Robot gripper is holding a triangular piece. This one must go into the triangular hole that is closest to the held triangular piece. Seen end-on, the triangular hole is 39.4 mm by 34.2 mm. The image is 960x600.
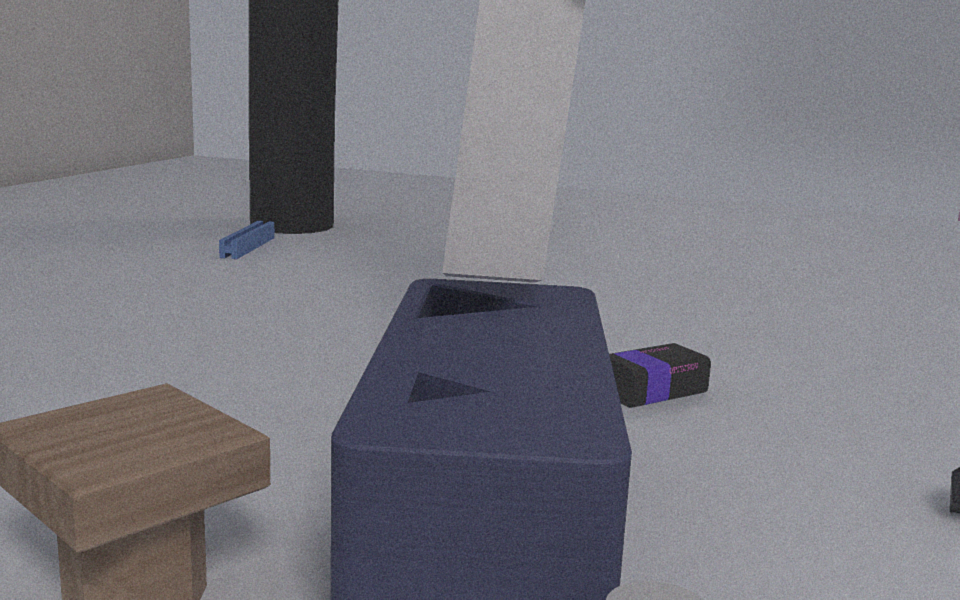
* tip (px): x=477, y=274
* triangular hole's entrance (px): x=463, y=301
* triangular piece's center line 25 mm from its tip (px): x=490, y=187
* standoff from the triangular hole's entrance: 8.6 mm

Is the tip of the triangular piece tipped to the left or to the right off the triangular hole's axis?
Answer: left

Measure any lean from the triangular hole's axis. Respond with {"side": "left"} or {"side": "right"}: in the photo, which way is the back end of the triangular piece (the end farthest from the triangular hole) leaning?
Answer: {"side": "right"}

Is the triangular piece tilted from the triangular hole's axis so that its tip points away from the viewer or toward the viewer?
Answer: toward

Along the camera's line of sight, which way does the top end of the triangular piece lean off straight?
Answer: Away from the camera

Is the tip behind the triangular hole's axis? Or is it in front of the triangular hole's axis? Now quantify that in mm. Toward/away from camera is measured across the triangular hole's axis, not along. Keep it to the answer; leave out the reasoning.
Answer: in front, 1.7 mm

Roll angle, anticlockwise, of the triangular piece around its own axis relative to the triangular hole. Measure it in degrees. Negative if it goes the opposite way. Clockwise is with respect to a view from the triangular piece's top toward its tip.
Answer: 1

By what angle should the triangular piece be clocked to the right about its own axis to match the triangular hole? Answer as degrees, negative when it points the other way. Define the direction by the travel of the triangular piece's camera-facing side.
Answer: -1
